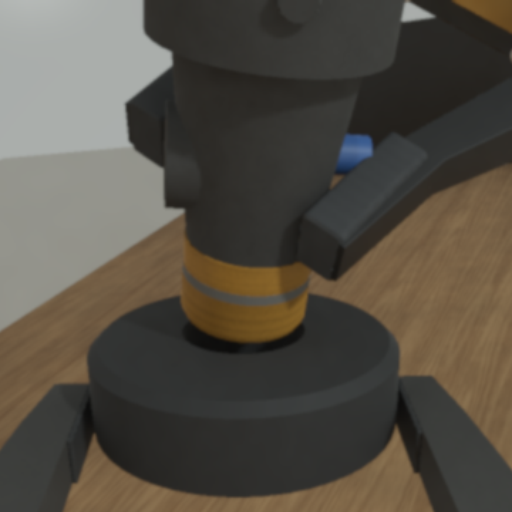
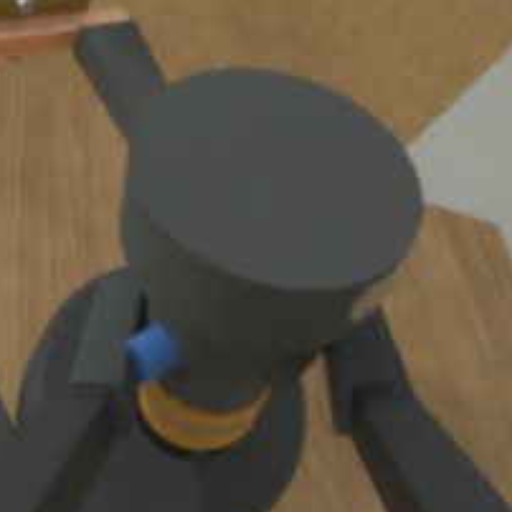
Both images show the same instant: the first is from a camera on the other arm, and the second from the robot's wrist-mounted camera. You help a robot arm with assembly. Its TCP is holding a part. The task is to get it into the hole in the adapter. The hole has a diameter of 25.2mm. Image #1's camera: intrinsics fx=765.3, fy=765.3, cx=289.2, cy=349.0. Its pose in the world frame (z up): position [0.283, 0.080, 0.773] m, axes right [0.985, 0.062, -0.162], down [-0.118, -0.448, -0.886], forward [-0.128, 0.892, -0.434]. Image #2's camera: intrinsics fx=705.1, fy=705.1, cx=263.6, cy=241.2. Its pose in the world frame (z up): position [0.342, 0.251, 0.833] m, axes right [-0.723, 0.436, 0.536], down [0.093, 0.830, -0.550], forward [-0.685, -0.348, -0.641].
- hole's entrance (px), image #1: [243, 329]
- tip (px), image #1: [243, 308]
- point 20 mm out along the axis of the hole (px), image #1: [241, 233]
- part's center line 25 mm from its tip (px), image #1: [254, 194]
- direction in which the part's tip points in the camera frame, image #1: [-0.12, 0.80, 0.58]
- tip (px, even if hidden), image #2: [199, 393]
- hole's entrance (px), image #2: [190, 400]
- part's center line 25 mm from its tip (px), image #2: [221, 330]
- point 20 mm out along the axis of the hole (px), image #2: [228, 367]
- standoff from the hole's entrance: 5 mm
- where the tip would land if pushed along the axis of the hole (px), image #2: [191, 400]
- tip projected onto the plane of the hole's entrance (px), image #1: [243, 329]
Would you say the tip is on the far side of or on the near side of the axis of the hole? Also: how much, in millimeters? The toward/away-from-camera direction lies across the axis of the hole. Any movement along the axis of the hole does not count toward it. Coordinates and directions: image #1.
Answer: 0 mm
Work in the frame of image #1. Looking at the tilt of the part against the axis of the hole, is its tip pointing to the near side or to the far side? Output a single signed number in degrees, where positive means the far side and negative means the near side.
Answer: 13
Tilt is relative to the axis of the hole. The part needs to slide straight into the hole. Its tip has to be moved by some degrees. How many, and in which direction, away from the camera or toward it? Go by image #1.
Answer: 13 degrees, toward the camera.
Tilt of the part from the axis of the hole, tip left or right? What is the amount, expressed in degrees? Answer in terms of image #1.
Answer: 6° left
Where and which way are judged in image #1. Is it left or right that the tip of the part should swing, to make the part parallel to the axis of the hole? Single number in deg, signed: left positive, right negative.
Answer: -6
